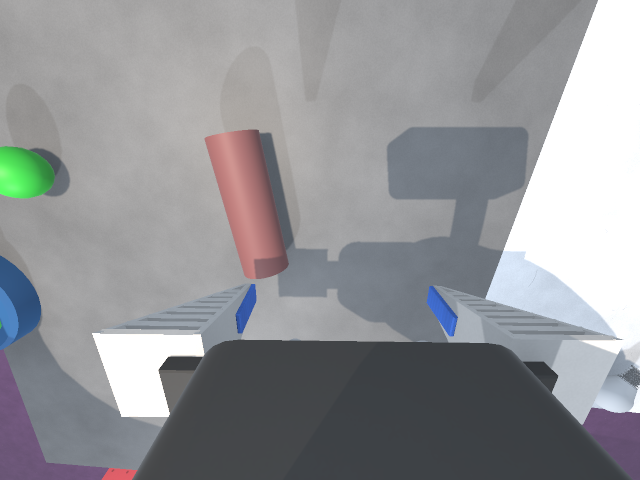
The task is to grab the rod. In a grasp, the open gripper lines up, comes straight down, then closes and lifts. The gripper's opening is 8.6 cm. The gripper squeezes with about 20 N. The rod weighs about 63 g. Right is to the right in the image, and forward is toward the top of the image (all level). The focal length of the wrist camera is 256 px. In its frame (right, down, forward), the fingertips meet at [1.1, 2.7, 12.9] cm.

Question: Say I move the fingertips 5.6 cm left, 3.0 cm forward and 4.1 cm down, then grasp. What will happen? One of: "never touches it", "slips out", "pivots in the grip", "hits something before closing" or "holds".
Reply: slips out
